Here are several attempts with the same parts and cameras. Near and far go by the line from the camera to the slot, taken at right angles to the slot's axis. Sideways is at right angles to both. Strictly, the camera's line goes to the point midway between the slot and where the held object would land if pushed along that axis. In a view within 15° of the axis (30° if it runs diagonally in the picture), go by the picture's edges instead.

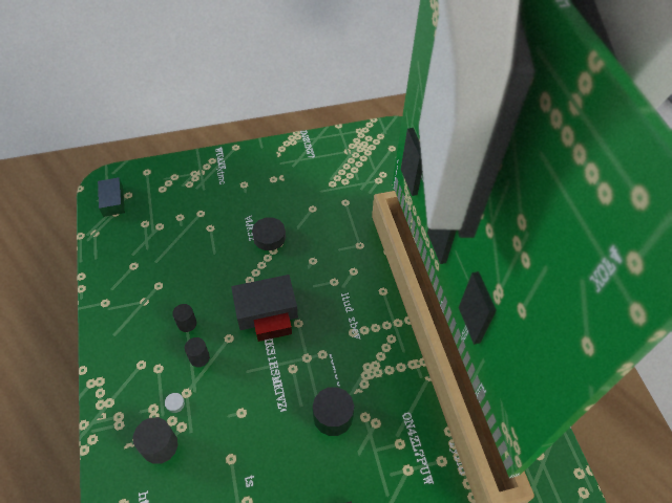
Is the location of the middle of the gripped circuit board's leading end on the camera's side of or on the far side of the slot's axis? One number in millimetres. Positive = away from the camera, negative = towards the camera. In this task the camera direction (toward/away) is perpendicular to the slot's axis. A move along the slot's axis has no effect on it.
0.0
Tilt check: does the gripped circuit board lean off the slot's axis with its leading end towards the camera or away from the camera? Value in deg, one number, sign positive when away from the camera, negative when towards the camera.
0
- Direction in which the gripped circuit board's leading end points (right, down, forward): [-0.02, 0.57, 0.82]
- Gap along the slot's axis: 4.5 mm

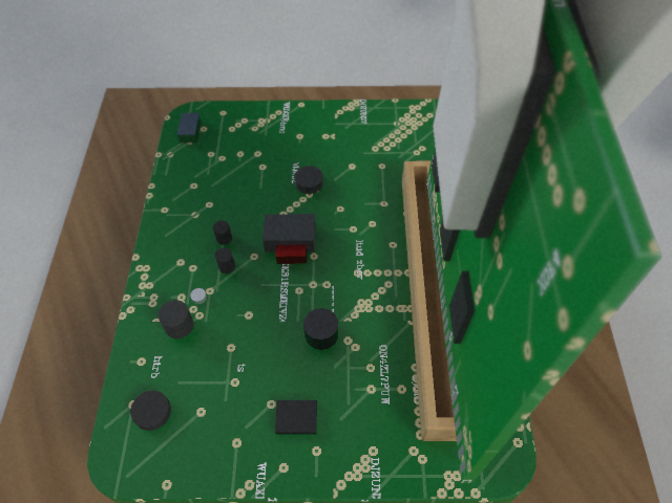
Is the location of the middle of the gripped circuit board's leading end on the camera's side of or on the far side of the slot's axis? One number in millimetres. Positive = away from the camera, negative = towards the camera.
-13.8
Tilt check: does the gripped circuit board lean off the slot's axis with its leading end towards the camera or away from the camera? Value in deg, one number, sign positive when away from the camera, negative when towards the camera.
-1
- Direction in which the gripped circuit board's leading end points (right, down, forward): [-0.02, 0.57, 0.82]
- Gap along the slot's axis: 12.7 mm

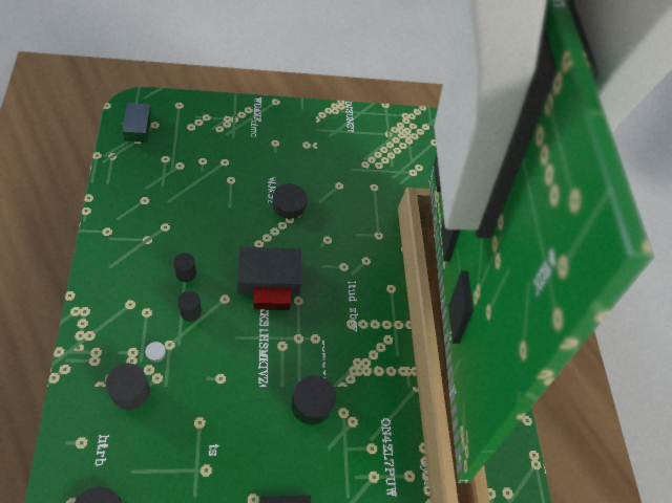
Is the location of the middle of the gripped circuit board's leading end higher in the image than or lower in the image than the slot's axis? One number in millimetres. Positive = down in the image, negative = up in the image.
-4.0
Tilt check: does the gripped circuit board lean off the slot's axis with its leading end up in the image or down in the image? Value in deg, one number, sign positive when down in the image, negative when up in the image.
4
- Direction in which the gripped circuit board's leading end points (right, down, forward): [-0.02, 0.57, 0.82]
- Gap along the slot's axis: 2.2 mm

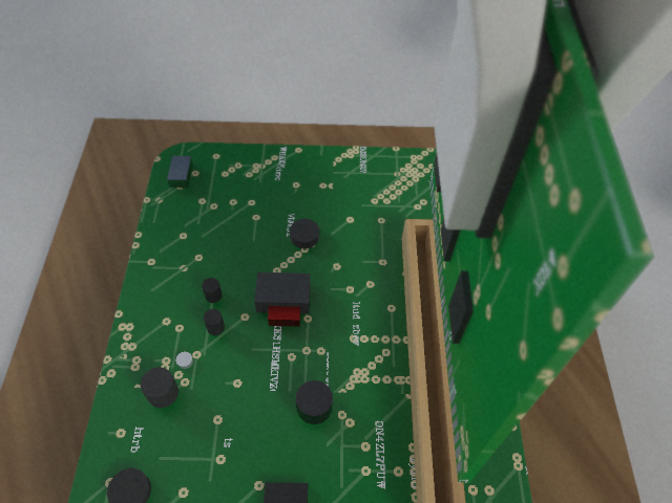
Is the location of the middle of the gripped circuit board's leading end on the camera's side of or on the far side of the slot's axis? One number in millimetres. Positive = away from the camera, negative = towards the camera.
0.0
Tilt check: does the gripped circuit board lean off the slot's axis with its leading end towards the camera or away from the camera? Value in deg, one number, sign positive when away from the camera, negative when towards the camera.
0
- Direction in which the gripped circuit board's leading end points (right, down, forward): [-0.02, 0.57, 0.82]
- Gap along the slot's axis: 14.9 mm

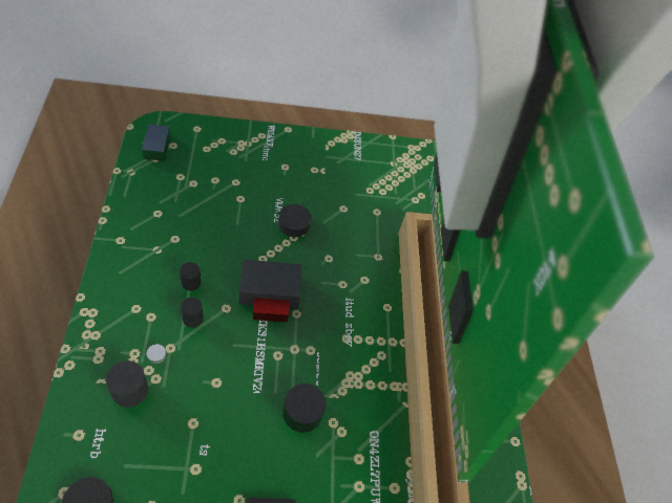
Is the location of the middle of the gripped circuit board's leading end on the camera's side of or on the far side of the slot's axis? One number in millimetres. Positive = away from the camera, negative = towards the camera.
4.4
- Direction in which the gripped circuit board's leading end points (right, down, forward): [-0.02, 0.57, 0.82]
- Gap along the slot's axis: 6.7 mm

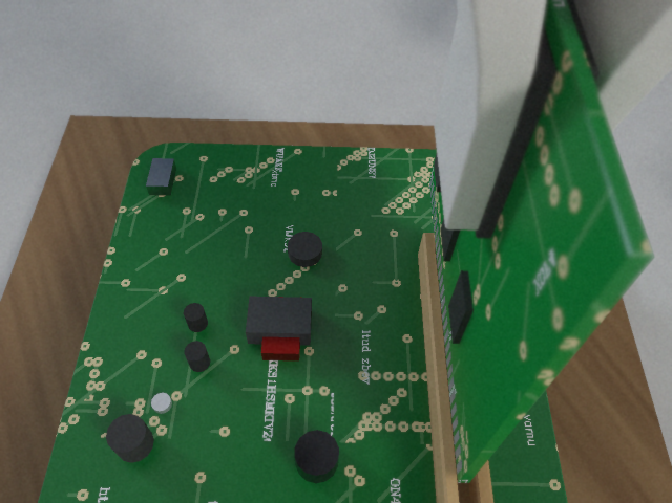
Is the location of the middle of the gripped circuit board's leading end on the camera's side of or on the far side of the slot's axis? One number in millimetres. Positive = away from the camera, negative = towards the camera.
11.9
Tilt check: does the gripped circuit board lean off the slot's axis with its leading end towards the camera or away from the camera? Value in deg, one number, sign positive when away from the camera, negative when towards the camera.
0
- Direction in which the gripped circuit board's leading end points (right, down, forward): [-0.02, 0.57, 0.82]
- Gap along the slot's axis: 1.3 mm

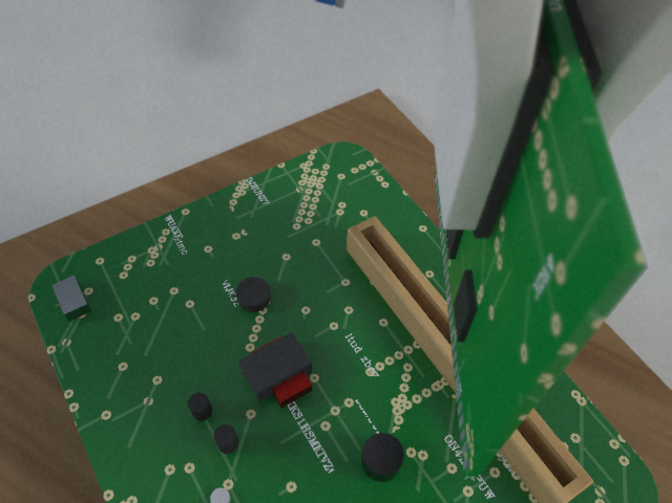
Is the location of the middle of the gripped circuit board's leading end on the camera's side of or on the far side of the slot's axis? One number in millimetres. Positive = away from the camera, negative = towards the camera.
0.8
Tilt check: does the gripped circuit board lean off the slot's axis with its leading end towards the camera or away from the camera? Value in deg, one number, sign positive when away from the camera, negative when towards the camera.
2
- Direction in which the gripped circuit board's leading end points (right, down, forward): [0.00, 0.55, 0.83]
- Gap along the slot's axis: 8.6 mm
